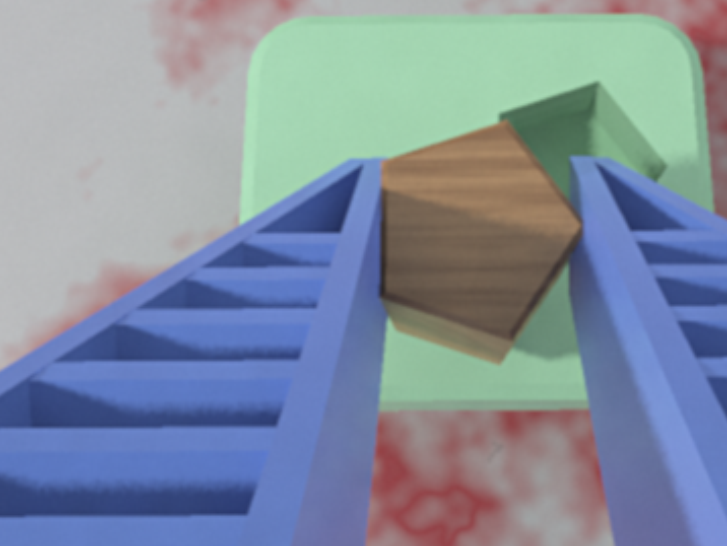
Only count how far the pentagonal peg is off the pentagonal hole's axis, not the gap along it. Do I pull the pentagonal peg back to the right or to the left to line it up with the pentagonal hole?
right
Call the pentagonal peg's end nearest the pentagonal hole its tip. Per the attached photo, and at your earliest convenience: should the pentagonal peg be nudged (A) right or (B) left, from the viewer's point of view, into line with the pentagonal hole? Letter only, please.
A
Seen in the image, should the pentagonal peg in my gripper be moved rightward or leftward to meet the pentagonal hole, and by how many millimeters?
Rightward, 12.4 mm
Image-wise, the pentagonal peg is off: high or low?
Low
